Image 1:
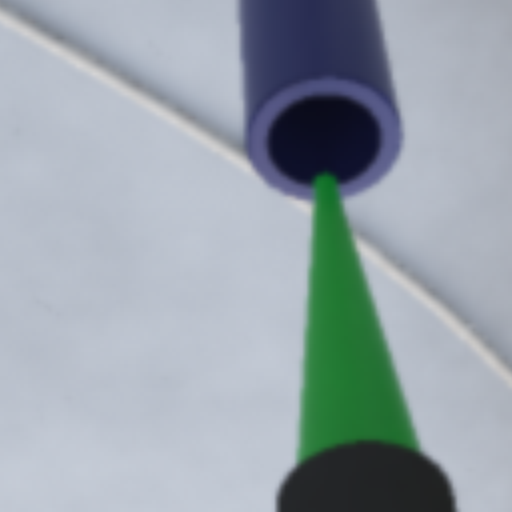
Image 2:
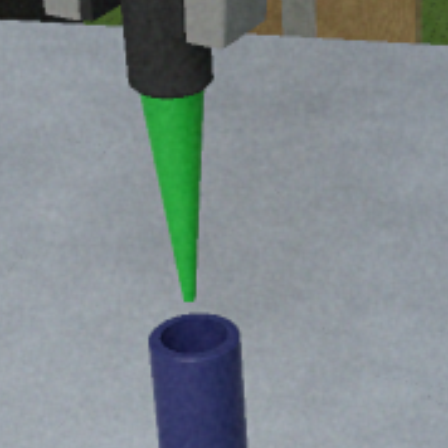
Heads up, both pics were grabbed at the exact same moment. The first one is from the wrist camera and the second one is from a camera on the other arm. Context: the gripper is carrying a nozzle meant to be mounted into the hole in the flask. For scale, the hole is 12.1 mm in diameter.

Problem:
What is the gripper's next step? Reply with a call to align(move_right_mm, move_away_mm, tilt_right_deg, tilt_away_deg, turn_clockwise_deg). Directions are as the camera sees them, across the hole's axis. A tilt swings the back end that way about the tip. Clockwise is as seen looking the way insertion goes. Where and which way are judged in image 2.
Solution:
align(0.3, -0.2, 0, 0, 0)
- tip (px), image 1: (325, 183)
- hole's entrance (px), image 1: (324, 141)
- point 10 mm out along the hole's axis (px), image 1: (331, 199)
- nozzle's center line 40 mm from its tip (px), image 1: (362, 485)
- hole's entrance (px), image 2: (194, 335)
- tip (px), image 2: (189, 299)
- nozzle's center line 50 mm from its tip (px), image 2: (167, 32)
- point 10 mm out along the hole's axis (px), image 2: (190, 287)
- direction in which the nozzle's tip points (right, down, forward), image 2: [-0.01, 0.87, 0.49]
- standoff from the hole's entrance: 7 mm
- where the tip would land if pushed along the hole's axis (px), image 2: (192, 334)
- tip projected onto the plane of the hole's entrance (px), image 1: (320, 141)
